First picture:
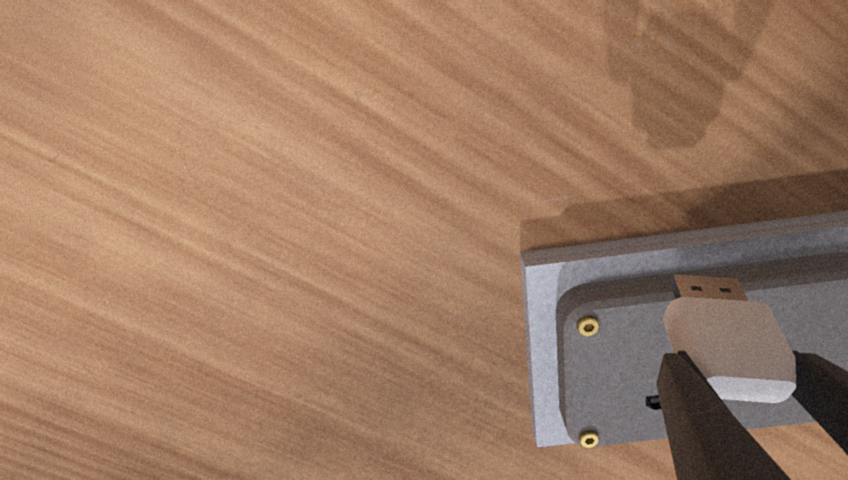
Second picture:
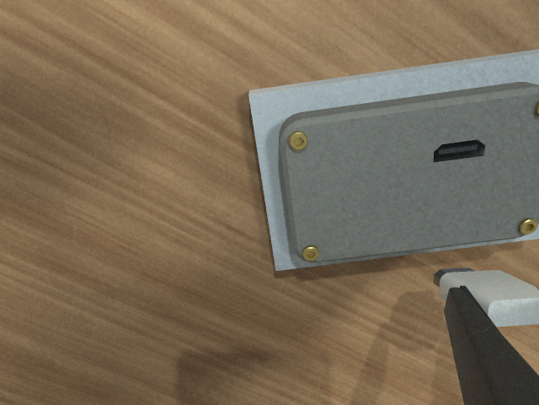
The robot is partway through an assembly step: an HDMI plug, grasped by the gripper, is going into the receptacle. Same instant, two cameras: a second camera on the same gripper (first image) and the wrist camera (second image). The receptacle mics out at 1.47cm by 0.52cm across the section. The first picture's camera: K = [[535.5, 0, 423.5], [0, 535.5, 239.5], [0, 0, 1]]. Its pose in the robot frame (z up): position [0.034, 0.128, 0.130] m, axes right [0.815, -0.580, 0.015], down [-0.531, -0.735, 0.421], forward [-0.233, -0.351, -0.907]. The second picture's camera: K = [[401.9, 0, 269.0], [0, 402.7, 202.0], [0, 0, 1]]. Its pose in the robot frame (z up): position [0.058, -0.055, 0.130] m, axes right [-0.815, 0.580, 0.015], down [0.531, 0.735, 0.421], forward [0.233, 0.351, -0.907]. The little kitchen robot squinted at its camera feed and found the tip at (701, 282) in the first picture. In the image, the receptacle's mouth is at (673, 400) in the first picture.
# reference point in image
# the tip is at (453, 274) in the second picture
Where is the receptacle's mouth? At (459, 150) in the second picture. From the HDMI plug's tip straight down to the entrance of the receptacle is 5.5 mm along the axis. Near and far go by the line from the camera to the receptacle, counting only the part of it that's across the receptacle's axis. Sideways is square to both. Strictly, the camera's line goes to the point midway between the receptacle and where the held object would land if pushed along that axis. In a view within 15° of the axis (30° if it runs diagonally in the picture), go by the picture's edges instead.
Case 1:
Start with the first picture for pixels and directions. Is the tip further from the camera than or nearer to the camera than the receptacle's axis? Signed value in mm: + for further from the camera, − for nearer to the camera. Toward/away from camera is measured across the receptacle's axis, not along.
-32.6

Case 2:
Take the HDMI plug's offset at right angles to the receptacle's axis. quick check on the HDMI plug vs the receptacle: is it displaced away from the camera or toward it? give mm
toward the camera, 32.6 mm

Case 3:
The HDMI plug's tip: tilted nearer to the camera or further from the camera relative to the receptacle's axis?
Nearer

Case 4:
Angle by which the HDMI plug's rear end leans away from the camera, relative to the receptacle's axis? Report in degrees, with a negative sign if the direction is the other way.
+8

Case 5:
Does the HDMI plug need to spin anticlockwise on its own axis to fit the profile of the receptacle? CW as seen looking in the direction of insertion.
Yes

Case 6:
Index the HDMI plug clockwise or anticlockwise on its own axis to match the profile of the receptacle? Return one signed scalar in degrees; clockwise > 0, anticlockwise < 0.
-8
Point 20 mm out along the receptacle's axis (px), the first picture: (710, 459)
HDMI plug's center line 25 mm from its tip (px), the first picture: (740, 374)
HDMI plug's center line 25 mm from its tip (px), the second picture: (509, 306)
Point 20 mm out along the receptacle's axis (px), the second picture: (495, 175)
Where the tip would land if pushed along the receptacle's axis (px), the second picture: (446, 265)
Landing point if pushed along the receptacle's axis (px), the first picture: (690, 271)

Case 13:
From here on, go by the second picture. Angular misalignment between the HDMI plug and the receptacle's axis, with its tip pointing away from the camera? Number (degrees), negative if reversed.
+7

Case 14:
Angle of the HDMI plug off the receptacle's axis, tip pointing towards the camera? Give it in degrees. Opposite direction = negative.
-7
